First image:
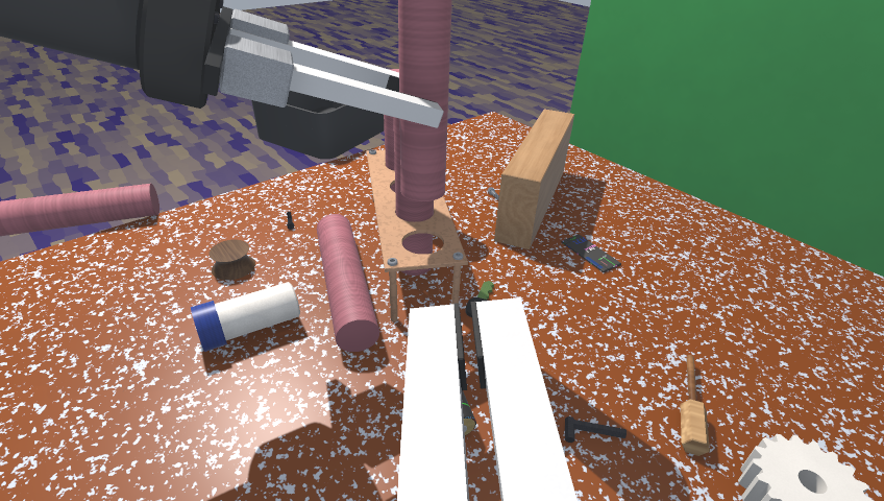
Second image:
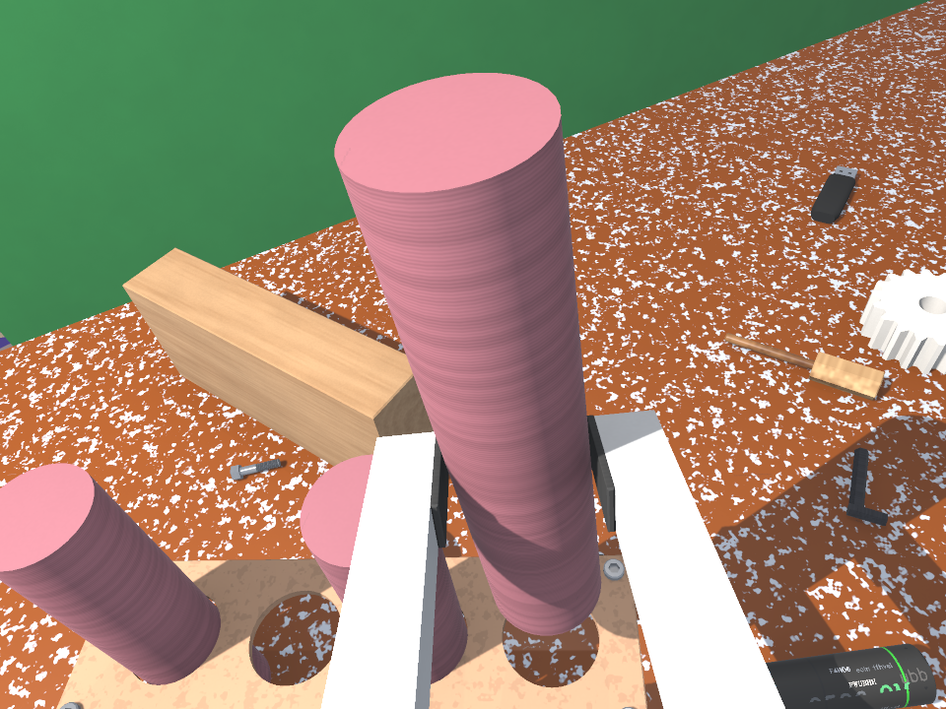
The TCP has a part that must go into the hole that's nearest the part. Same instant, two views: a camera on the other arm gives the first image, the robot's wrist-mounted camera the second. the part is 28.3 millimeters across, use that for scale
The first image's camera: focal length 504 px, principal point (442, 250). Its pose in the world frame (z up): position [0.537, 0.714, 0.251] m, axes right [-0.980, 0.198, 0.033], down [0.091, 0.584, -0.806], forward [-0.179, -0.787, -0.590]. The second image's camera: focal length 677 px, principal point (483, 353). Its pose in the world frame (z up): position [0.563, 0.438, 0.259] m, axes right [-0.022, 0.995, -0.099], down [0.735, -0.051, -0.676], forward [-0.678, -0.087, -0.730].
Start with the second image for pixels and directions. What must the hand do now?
Tilt the part's back end 4 degrees to the right, pivoting on its bottom. Then slide it straight in.
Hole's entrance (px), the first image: (422, 241)
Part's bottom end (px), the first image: (423, 191)
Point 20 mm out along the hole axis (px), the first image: (423, 217)
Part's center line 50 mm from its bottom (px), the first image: (423, 114)
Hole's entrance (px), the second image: (550, 635)
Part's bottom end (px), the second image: (545, 580)
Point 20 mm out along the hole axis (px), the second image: (548, 609)
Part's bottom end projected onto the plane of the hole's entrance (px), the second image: (550, 636)
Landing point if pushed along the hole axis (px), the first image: (422, 241)

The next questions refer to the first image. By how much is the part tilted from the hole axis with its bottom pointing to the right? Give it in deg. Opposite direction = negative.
0
